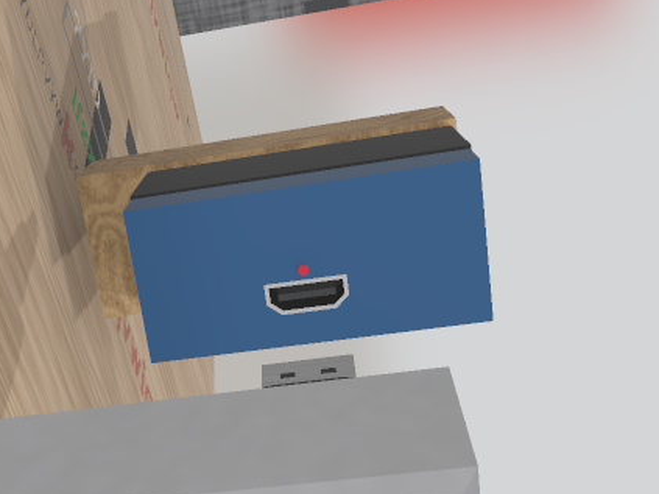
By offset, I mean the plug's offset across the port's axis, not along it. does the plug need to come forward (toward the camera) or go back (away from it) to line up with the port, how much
back, 1.0 mm

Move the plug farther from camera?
Yes

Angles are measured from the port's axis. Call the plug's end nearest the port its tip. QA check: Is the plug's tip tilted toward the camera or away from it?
The tip is tilted 10° toward the camera.

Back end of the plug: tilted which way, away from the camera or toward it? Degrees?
Away from the camera, 10°
